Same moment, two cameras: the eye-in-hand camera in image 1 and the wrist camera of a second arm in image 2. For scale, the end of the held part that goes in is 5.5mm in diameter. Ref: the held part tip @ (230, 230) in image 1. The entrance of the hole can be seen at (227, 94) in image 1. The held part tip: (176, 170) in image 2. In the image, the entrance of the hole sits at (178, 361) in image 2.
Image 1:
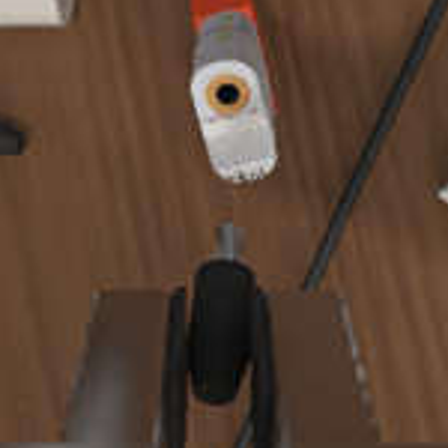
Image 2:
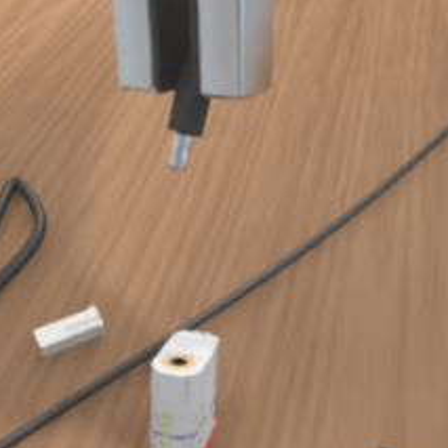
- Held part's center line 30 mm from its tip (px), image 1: (215, 376)
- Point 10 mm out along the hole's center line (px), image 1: (226, 111)
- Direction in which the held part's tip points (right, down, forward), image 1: [0.09, -0.62, 0.78]
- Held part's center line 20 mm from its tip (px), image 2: (191, 102)
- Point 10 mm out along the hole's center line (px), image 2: (180, 334)
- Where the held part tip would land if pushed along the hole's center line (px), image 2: (170, 364)
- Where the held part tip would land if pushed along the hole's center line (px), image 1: (234, 83)
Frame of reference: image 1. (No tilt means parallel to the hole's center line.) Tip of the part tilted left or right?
Right
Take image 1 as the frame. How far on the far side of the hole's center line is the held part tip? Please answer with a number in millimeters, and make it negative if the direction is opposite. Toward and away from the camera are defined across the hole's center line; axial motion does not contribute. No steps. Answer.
-3
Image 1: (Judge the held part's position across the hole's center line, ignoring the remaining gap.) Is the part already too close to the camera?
Yes
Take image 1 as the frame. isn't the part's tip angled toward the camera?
yes
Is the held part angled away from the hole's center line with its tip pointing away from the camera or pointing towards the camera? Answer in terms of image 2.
Towards
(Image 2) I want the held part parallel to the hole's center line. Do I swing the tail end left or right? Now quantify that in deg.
Left, 10°
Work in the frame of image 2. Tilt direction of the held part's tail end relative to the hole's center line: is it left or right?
Right
